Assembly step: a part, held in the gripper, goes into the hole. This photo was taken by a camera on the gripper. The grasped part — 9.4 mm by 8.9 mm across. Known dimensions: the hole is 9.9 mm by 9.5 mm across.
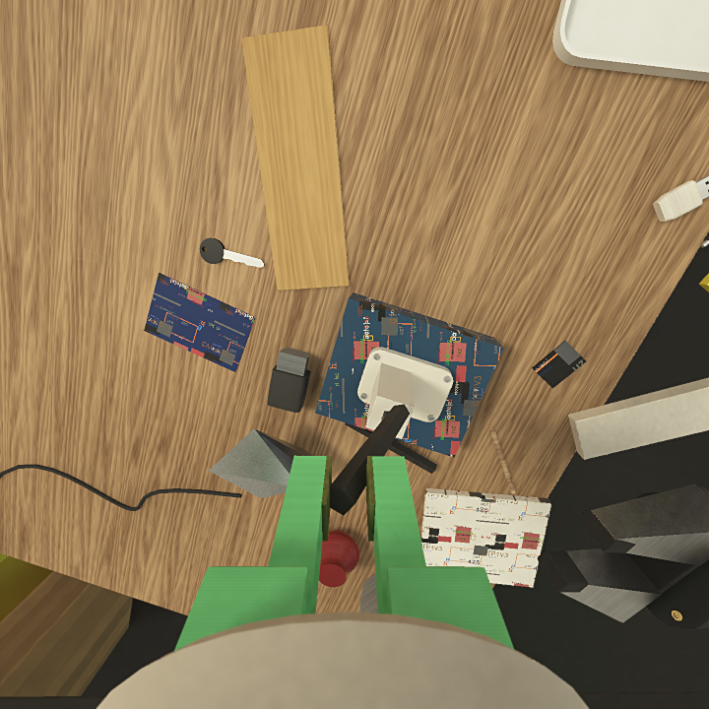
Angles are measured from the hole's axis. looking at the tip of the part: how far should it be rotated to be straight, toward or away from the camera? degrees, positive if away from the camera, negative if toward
-8.9°

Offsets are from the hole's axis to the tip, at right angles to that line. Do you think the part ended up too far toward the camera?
Yes

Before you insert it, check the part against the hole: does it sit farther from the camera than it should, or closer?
Closer

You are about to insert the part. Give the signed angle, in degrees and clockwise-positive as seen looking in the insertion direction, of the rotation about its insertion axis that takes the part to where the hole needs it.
+15.2°

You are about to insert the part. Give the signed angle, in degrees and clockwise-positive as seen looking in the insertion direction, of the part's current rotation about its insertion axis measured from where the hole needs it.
-15.2°

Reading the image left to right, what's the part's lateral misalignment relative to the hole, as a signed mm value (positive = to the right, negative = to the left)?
+6.0 mm

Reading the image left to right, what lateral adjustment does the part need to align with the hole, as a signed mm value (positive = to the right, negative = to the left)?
-6.0 mm

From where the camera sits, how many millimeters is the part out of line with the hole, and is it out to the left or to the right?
6.0 mm, to the right

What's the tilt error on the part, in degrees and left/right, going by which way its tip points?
12.6° right
